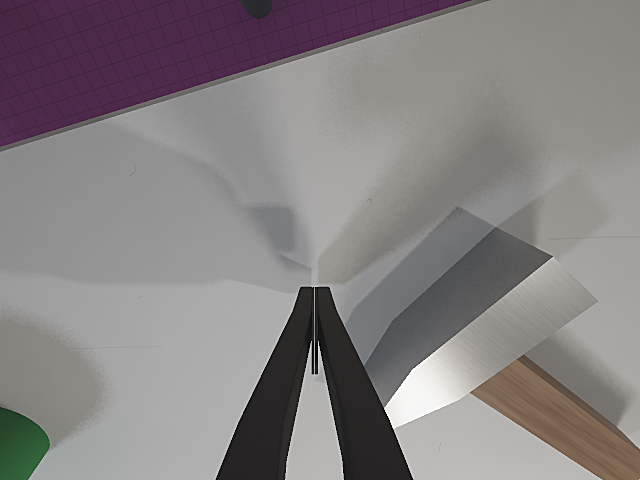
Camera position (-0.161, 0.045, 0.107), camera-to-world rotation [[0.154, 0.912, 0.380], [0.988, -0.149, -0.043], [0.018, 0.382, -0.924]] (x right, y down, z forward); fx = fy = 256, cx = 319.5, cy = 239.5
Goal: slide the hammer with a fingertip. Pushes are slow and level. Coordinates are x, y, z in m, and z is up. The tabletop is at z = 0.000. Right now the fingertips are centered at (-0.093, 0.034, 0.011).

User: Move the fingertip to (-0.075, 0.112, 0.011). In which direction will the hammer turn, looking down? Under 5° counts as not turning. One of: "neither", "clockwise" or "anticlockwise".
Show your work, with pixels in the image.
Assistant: The push goes from (314, 300) to (488, 309).
In the image, it goes mostly right.
The center of mass is at (463, 339). Projected to the push's height, it's at (459, 334).
The push's line passes above the center of mass.
Pushing right, above the center of mass, turns it clockwise.
Answer: clockwise
